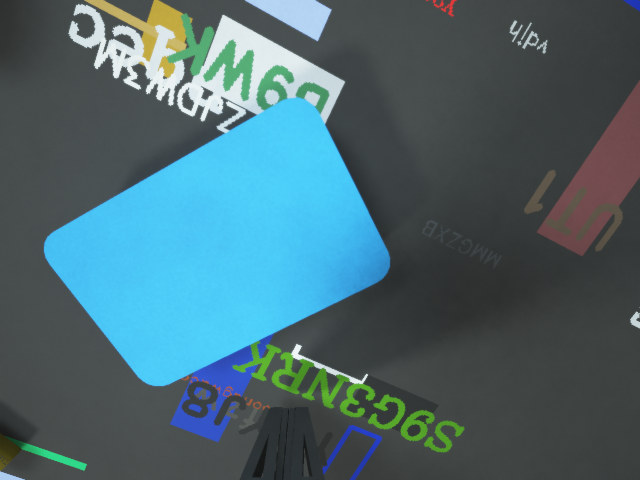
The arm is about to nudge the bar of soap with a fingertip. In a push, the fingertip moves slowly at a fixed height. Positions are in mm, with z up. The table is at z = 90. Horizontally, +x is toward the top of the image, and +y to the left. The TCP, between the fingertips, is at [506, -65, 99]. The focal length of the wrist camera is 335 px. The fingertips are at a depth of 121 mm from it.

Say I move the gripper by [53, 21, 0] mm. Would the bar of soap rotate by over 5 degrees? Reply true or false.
true
